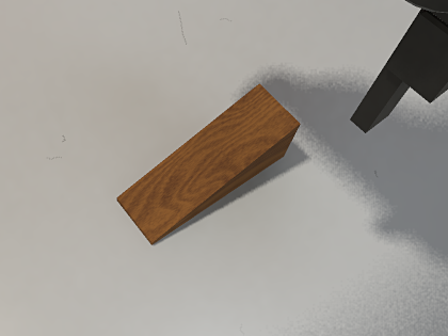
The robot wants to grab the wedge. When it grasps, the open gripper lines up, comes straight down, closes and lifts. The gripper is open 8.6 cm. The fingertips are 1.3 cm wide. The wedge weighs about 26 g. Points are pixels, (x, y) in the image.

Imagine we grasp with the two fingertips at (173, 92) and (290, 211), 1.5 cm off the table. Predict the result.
It's held firmly, and lifts cleanly.
